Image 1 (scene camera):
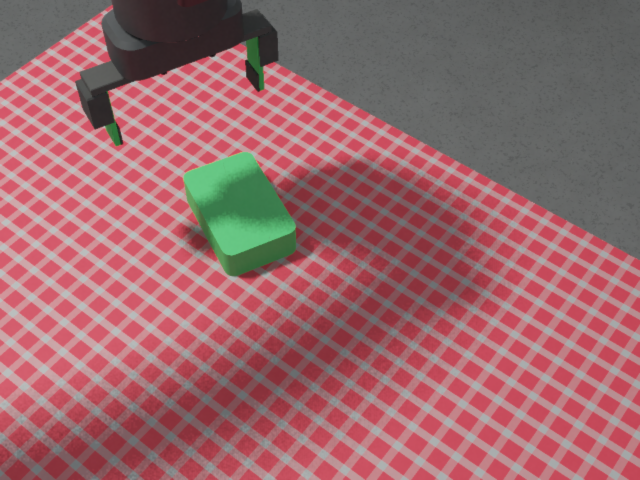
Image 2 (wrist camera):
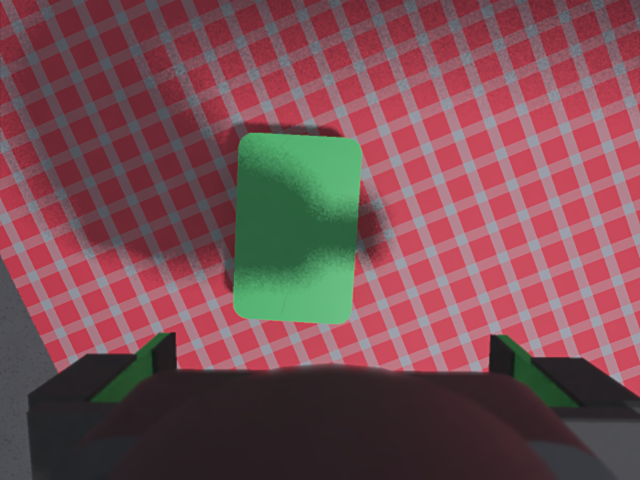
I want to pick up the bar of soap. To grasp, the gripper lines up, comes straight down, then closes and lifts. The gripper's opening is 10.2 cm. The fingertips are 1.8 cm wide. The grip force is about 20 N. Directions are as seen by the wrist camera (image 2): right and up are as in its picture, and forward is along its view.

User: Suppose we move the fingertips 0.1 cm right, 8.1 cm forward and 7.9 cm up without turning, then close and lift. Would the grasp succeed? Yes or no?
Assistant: Yes
